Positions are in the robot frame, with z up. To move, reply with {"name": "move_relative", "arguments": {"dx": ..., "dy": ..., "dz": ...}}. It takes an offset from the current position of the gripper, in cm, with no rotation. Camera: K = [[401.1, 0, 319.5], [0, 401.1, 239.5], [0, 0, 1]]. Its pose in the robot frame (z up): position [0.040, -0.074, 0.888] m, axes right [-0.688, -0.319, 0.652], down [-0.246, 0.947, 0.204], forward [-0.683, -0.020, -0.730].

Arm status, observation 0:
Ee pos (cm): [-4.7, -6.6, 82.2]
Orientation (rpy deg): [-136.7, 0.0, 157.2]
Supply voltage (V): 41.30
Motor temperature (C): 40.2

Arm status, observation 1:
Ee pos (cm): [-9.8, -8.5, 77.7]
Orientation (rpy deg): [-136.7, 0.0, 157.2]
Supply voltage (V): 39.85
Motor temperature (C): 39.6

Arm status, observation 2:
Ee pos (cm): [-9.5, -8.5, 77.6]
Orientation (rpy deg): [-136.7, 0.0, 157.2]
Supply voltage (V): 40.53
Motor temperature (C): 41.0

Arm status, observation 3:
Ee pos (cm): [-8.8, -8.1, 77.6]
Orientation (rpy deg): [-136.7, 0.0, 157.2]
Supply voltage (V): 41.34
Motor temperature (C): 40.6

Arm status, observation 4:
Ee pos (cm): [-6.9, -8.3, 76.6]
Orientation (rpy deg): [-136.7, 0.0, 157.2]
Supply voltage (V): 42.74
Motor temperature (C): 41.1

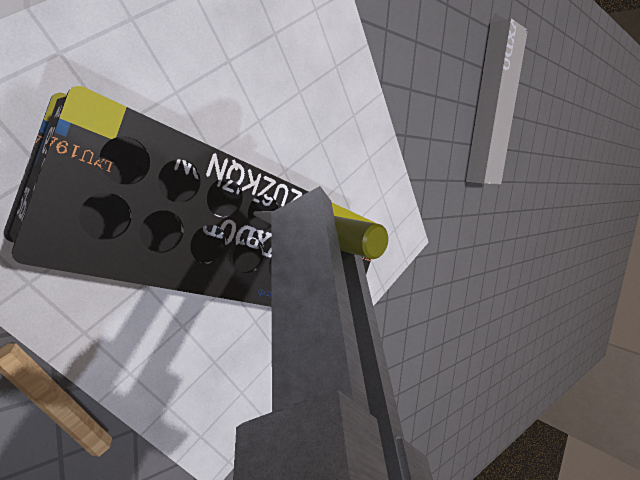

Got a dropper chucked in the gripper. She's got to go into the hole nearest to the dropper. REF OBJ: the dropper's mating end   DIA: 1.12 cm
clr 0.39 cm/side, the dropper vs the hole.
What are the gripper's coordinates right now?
[-6.9, -8.3, 76.6]

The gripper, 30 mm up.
{"name": "move_relative", "arguments": {"dx": 0.0, "dy": 0.0, "dz": 3.0}}

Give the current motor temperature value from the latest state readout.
41.1 C

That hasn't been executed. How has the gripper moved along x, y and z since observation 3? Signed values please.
[1.9, -0.2, -1.0]

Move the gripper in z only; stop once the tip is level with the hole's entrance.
{"name": "move_relative", "arguments": {"dx": 0.0, "dy": 0.0, "dz": 0.0}}
